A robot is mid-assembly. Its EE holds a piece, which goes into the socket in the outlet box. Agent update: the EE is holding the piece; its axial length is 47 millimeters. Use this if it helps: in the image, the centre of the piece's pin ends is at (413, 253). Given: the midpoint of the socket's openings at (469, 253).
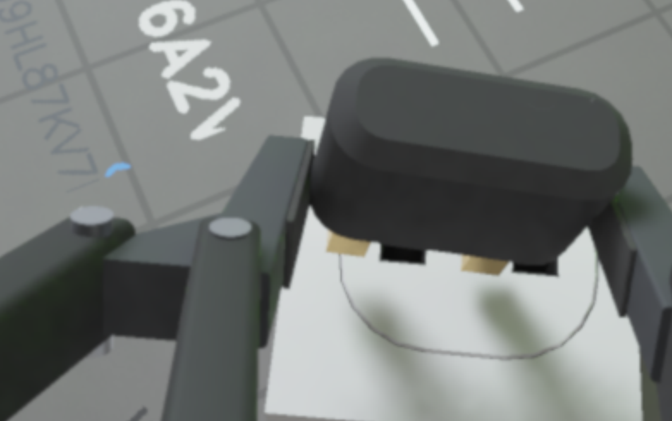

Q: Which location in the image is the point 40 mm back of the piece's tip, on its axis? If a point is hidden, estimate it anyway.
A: (476, 141)

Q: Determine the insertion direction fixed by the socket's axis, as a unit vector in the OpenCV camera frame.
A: [-0.04, 0.51, 0.86]

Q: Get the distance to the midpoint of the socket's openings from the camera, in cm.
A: 17.9 cm

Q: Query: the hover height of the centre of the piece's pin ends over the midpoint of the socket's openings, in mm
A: 5.0 mm

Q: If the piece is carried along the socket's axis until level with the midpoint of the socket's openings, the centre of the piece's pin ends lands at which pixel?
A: (411, 265)

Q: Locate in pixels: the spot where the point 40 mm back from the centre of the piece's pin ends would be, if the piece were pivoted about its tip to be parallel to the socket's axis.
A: (432, 136)

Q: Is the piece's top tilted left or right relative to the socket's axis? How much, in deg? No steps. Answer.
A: right, 8°

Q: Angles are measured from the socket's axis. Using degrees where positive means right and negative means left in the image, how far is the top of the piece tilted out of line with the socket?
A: 8°

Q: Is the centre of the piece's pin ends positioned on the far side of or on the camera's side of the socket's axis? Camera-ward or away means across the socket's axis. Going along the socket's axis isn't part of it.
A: camera's side

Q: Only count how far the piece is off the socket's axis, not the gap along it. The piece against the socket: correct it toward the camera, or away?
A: away
